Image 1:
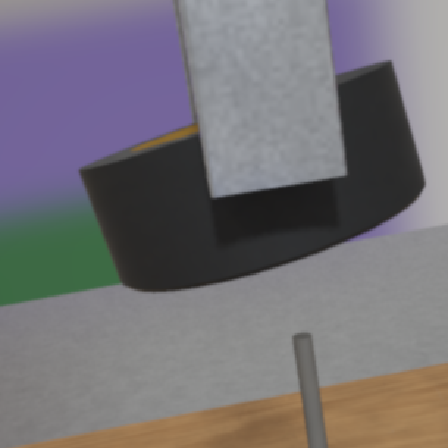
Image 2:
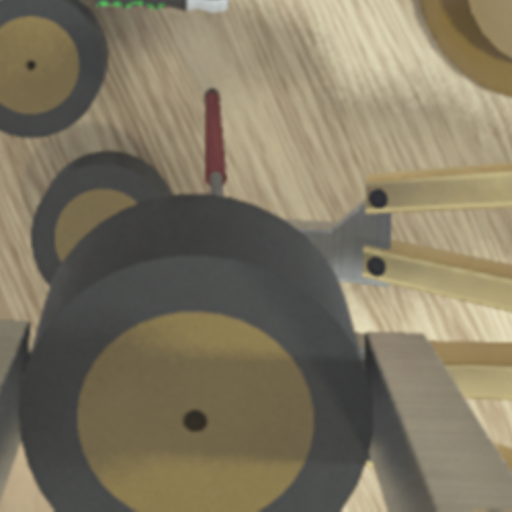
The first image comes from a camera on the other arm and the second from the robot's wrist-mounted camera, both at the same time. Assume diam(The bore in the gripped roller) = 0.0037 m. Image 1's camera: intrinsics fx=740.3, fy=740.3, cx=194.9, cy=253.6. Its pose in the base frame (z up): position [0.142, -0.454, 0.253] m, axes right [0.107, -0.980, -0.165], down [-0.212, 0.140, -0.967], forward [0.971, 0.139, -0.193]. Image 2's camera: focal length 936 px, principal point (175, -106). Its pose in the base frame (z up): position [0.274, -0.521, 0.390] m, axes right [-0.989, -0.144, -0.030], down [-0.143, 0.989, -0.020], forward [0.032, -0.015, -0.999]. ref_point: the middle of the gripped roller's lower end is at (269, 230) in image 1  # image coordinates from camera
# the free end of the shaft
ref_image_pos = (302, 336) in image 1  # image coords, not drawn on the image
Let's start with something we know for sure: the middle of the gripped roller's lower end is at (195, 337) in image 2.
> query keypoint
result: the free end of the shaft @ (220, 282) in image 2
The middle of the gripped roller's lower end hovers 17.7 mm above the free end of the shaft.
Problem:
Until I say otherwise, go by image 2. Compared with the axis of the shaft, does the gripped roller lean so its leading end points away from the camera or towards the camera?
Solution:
towards
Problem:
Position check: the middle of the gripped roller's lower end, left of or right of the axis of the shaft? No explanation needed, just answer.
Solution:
left
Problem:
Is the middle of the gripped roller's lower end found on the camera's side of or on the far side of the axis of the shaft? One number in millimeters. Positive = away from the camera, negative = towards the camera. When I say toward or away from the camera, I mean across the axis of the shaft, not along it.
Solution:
+2.2
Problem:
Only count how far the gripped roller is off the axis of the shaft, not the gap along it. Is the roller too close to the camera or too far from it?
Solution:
Too far
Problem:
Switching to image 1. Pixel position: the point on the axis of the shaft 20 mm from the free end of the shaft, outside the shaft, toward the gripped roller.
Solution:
(284, 218)
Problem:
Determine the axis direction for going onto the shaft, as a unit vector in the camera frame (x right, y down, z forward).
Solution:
[0.17, 0.97, 0.19]
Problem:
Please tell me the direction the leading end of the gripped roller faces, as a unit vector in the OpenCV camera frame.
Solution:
[0.33, 0.92, 0.20]
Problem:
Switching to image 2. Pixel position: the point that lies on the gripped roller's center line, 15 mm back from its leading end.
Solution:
(195, 397)
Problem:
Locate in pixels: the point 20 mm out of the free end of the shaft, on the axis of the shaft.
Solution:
(222, 329)
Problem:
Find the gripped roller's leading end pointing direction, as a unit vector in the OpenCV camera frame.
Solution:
[0.02, -0.15, 0.99]
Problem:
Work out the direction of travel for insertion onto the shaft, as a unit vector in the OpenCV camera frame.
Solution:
[0.03, 0.02, 1.00]
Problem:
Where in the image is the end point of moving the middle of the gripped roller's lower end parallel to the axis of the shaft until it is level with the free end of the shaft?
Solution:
(196, 294)
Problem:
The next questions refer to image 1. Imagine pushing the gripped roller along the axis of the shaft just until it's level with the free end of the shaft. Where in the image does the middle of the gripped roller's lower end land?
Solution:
(284, 330)
